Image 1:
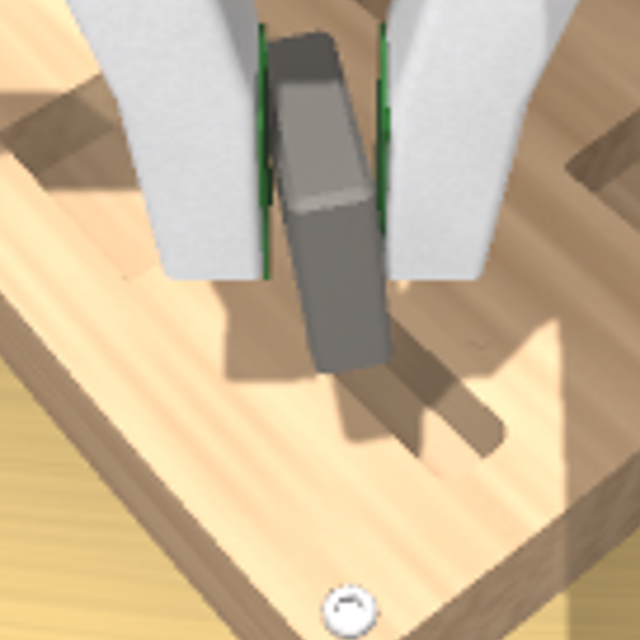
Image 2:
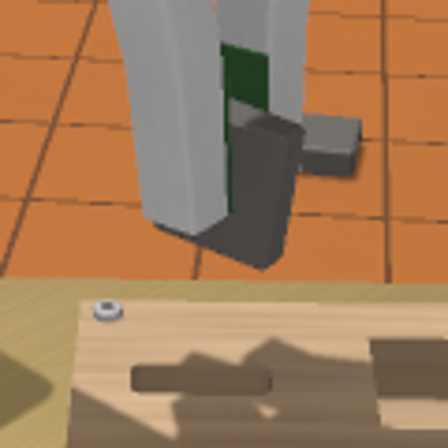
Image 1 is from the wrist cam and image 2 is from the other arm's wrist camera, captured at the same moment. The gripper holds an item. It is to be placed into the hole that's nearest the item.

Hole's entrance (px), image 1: [404, 386]
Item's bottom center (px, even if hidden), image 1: [336, 287]
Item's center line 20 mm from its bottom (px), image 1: [316, 148]
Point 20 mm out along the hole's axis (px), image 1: [405, 285]
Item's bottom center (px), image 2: [217, 243]
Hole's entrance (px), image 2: [201, 379]
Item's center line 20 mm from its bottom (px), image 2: [233, 137]
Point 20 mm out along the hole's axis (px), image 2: [202, 282]
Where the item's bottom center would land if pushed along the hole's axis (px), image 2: [214, 358]
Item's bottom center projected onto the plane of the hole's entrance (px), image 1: [340, 406]
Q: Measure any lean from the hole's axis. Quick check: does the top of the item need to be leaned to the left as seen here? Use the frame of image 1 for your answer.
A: No.
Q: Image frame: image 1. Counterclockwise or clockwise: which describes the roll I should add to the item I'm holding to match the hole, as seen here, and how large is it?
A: Counterclockwise, 29°.
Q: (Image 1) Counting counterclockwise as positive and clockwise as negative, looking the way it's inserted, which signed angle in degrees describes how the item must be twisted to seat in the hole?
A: 29°
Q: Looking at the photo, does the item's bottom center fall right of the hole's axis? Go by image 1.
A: No
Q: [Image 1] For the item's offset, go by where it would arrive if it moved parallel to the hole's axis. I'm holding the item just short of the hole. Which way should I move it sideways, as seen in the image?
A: Right.
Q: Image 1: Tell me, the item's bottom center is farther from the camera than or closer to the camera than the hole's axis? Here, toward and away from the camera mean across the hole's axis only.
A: Closer
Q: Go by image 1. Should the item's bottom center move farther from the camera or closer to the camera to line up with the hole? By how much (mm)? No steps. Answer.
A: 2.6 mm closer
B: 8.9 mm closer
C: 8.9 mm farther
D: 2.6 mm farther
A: D
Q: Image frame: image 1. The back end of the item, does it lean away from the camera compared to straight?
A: Yes
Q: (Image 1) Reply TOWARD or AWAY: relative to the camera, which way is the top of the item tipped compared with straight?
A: AWAY
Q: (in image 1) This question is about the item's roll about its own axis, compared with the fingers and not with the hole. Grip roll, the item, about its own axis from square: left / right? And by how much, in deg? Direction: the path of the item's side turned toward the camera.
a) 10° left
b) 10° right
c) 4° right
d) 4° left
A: b
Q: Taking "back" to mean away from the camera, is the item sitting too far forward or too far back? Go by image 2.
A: too far back
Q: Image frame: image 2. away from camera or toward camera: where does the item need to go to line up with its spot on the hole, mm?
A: toward camera, 7.3 mm
